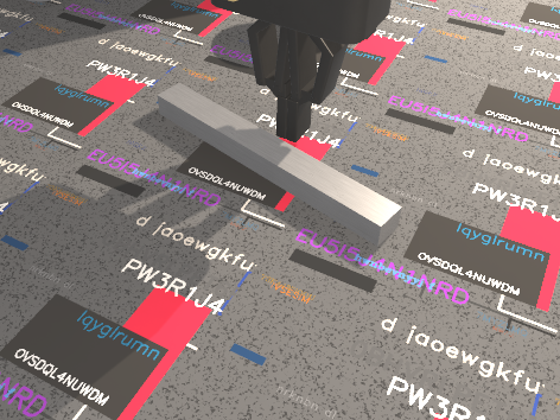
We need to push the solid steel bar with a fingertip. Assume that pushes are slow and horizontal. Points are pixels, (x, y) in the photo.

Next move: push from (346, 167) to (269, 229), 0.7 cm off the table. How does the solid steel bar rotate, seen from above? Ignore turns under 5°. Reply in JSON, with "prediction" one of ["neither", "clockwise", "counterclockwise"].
{"prediction": "clockwise"}

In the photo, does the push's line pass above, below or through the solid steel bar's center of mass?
Below it

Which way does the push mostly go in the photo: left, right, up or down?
left
